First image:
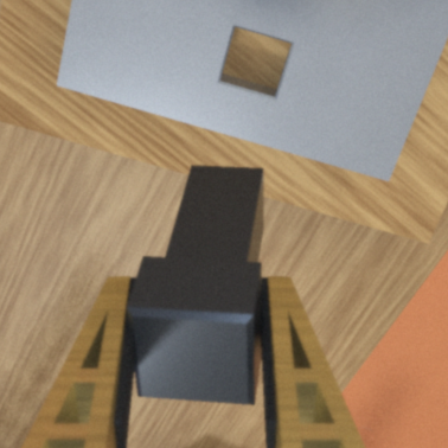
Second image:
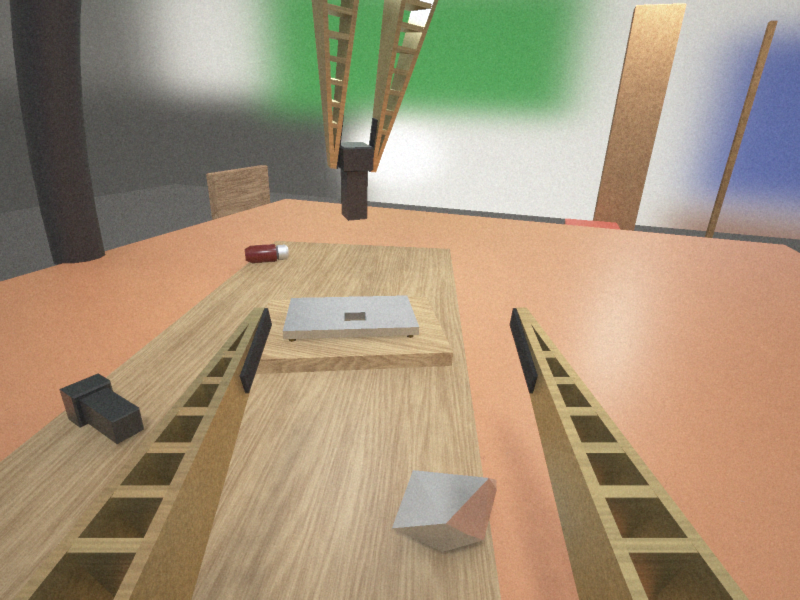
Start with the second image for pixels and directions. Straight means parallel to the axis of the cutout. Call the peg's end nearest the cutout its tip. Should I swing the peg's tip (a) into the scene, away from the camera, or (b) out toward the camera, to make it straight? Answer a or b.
b
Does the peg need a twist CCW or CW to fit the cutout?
It needs a 16° twist CW.
